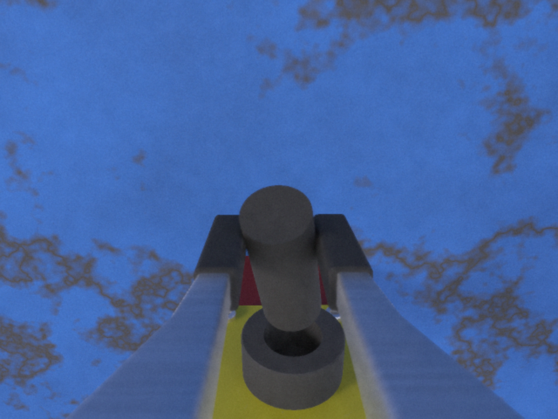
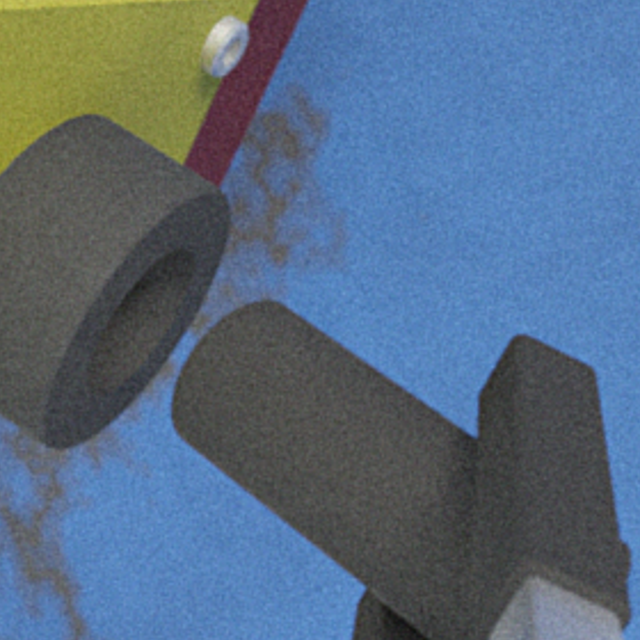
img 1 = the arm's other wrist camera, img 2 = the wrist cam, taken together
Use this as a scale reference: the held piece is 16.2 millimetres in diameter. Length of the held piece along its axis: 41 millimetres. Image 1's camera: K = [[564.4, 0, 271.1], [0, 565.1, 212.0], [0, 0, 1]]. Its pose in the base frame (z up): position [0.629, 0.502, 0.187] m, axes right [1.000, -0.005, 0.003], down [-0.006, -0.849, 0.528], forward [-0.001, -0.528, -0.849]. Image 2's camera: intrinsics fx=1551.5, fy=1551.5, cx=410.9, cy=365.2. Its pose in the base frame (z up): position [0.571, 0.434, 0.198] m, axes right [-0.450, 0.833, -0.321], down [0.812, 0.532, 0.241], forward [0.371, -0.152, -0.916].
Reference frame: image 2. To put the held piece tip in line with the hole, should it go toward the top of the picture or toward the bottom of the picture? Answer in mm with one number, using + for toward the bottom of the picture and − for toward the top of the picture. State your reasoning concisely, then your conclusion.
Leading end at x=237, y=374, hole at x=141, y=322
Gap along the axis ≈ 10.5 mm
Pushed straight in, it lands at x=148, y=316
Its miss has a component of 8.0 px toward the top of the picture
Scale that way ≈ 10.43 px/mm
Offset = 8.0 / 10.43 = 0.8 mm
Final answer: 0.8
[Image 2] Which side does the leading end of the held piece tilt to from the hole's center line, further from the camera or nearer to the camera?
further
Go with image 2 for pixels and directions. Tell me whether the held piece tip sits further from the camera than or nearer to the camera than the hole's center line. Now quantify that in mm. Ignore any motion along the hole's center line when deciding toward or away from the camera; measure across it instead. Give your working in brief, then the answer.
Image 2: leading end at x=237, y=374, hole at x=141, y=322
Image 1: leading end at x=292, y=304, hole at x=293, y=334
Let g be the gap along the axis, d the offset away from image 2's camera, and s the offset downward in image 2
s ≈ -0.8 mm
In image 2 it looks 10.2 mm out along the axis: 0.95 g + 0.31 d = 10.2
In image 1 it looks 8.2 mm out along the axis: 0.72 g + 0.64 d - 0.27 s = 8.2
Solving: g = 10.5 mm, d = 0.6 mm
Final answer: 0.6 mm further
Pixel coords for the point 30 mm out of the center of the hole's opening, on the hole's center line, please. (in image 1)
x=294, y=248
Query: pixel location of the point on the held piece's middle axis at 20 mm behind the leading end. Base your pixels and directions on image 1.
x=285, y=265
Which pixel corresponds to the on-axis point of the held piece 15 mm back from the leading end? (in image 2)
x=346, y=456
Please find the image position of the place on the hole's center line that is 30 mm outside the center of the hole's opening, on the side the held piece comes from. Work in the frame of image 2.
x=402, y=492
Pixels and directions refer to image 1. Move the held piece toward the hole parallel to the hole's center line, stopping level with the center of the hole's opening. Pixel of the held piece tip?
x=291, y=332
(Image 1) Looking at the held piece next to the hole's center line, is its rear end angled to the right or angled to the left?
left
